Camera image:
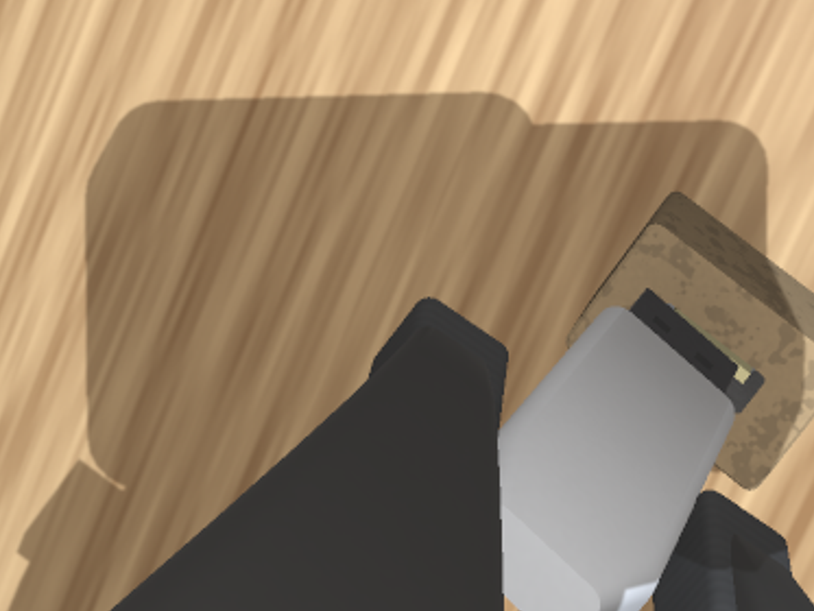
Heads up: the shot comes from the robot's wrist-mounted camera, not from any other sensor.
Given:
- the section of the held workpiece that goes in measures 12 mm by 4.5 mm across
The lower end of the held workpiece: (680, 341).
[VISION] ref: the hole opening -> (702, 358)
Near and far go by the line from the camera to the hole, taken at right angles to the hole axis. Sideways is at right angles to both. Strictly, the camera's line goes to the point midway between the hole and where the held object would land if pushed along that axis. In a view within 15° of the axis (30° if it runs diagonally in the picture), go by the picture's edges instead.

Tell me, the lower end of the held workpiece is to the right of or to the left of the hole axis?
Left
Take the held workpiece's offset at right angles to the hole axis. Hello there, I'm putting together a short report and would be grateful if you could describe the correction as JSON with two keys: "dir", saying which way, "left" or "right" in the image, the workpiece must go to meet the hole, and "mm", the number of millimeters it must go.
{"dir": "right", "mm": 2.6}
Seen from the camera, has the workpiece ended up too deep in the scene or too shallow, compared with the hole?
Too shallow
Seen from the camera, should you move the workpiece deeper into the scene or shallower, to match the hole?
Deeper
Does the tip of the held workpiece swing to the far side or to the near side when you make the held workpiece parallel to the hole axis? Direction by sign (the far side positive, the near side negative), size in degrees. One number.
0
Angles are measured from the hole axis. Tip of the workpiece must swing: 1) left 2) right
1
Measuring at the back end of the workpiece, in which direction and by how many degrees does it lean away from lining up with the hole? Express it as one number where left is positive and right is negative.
+3°
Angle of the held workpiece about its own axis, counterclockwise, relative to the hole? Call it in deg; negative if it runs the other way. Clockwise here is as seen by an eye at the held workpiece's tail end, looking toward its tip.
-2
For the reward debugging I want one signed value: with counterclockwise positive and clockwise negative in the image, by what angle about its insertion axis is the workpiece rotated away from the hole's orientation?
-2°
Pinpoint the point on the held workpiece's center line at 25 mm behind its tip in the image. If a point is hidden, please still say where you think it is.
(622, 429)
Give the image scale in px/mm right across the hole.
10.1
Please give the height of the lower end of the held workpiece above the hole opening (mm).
0.5
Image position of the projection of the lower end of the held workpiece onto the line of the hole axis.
(701, 359)
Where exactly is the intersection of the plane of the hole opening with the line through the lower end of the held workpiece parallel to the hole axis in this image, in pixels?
(681, 340)
